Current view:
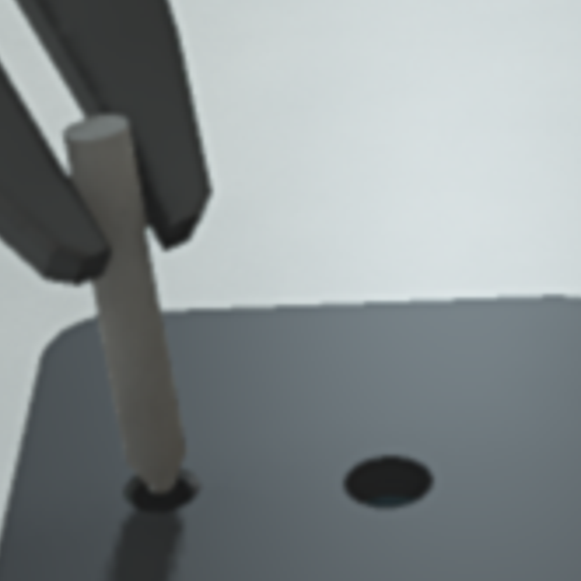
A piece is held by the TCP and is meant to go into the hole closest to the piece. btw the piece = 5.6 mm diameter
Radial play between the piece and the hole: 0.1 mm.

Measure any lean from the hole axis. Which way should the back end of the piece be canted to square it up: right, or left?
It should be canted right.
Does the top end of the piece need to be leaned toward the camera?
Yes
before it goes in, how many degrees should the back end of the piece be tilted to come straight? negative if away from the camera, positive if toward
+8.4°
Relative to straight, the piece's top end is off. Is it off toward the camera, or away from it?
away
